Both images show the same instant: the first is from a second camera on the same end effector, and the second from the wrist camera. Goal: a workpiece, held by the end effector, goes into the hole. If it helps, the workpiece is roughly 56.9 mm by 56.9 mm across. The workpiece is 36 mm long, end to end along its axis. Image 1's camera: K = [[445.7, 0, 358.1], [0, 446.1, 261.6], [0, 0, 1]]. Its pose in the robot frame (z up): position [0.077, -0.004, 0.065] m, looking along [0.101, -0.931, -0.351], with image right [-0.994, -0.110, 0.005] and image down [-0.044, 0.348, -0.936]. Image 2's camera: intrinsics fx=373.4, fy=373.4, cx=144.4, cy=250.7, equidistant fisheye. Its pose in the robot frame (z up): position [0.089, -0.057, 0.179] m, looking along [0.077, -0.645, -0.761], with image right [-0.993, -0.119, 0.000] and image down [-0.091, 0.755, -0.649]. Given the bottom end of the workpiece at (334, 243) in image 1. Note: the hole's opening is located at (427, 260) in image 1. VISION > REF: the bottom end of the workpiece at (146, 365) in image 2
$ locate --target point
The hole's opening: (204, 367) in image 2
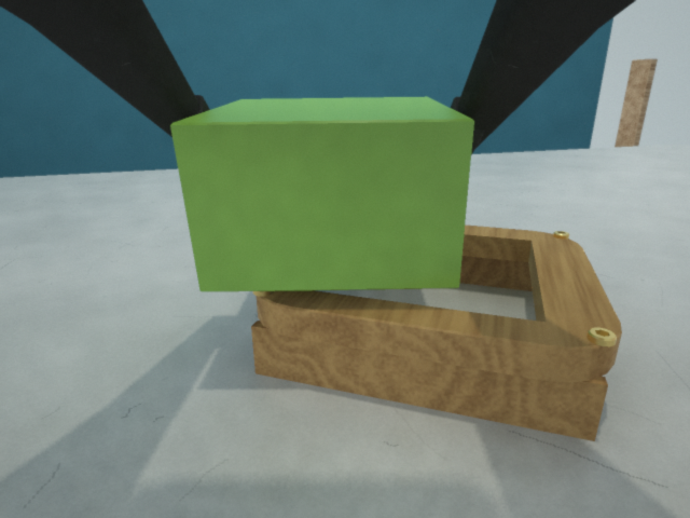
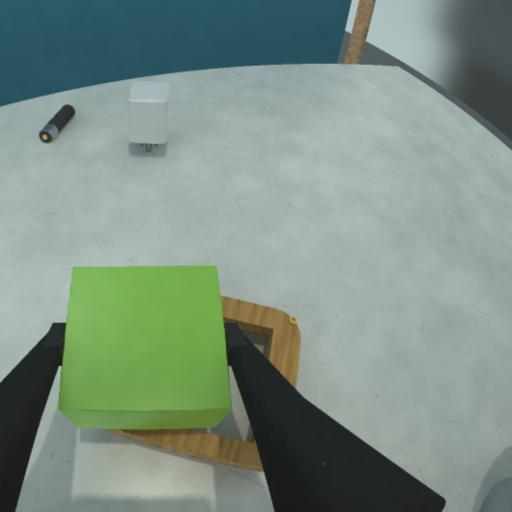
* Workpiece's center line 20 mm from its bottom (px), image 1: (332, 171)
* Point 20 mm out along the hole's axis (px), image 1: (432, 190)
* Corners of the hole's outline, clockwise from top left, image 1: (289, 287), (359, 225), (531, 240), (546, 322)
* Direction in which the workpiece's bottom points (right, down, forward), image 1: [0.01, 0.91, 0.41]
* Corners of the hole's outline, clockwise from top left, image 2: (160, 300), (273, 328), (253, 443), (121, 408)
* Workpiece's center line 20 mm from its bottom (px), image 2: (145, 348)
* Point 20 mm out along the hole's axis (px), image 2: (210, 349)
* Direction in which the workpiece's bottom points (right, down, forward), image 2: [0.02, 0.60, 0.80]
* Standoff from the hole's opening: 5 mm
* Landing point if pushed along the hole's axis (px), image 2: (146, 370)
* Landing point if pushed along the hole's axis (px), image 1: (335, 261)

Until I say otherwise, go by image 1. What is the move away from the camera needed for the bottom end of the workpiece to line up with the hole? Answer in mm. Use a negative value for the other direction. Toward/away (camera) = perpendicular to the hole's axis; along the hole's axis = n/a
+3

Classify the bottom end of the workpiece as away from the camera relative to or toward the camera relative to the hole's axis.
Toward

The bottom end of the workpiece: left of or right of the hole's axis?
Left

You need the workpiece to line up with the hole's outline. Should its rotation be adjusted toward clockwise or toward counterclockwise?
It should be adjusted toward clockwise.

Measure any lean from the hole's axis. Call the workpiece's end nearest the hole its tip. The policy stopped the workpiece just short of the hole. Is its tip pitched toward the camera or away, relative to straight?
Its tip is pitched away from the camera.

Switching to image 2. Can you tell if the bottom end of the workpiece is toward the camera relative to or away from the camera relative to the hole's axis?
Toward

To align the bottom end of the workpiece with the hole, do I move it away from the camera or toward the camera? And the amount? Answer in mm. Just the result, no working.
Away, 6 mm
